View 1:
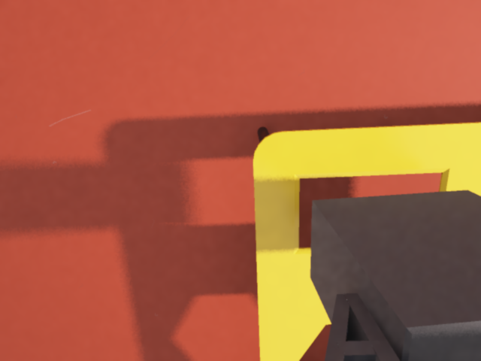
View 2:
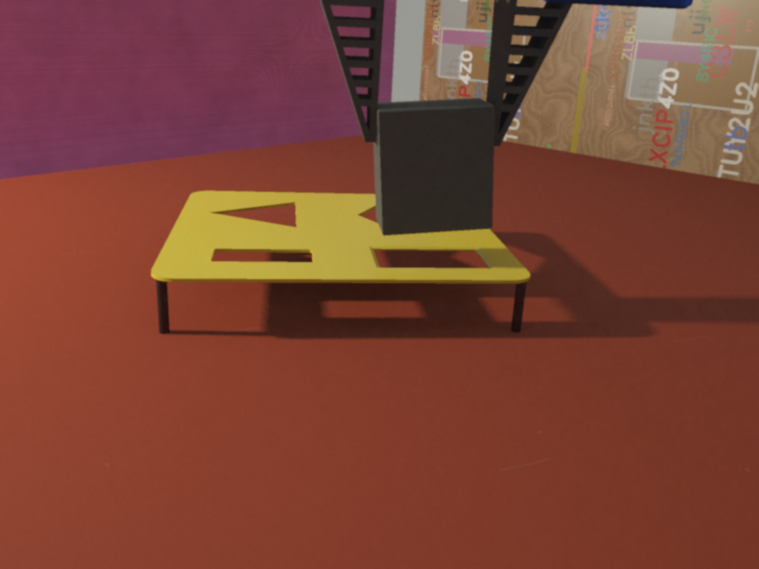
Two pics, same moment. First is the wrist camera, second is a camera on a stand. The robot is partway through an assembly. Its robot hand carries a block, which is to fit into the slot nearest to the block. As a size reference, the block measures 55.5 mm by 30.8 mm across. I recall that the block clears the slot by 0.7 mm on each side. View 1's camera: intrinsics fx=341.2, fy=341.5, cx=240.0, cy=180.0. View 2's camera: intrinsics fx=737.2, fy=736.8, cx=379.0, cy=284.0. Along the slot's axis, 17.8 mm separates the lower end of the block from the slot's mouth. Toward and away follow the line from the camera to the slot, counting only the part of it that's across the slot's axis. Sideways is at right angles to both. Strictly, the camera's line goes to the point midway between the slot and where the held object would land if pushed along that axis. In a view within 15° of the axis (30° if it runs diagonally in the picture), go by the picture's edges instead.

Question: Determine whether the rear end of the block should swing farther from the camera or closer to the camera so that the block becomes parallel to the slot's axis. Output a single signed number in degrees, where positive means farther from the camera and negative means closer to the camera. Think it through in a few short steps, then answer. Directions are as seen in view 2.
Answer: If it were straight, the block would be seen about 75° from end-on
It's seen about 74° from end-on
Its rear end leans 75 - 74 = 1° closer to the camera, so its leading end points farther from the camera
=> 1
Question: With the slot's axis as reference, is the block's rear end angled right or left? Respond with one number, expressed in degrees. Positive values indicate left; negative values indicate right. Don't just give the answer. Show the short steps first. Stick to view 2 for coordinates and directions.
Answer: Leading end at [432, 224]
50 mm back along its center line: [431, 127]
If it were straight, that would be at [439, 126]
The difference has a component of 8.1 px left
At about 2.02 px/mm, that's 8.1 / 2.02 = 4.0 mm
Its rear end leans asin(4.0 / 50) = 5° that way, so its leading end points right
=> 5
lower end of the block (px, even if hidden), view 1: [385, 233]
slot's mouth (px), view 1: [368, 213]
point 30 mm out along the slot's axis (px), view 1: [400, 251]
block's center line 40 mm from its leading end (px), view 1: [461, 307]
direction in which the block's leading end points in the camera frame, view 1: [-0.08, -0.32, 0.94]
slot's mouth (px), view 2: [429, 256]
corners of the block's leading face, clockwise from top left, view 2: [377, 219], [476, 213], [490, 228], [384, 235]
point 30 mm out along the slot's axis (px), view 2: [434, 201]
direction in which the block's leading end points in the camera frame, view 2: [0.03, 0.93, 0.36]
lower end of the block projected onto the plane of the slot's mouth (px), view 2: [429, 256]
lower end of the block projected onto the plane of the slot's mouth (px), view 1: [368, 213]
